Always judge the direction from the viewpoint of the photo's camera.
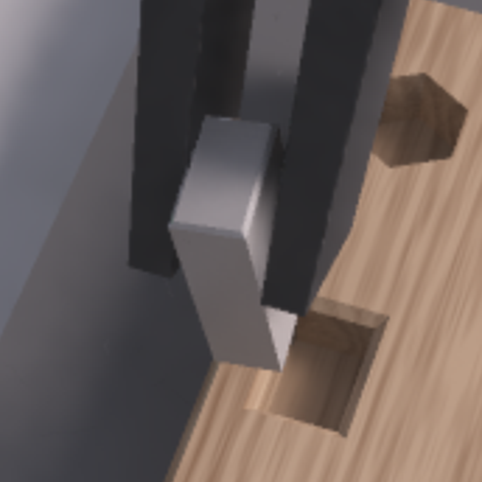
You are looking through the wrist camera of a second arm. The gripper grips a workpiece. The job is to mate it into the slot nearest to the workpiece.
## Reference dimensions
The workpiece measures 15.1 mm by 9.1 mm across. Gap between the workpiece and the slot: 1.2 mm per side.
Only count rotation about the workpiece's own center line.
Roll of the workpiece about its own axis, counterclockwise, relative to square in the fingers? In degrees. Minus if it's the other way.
4.3

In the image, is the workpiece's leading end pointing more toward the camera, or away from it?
Away
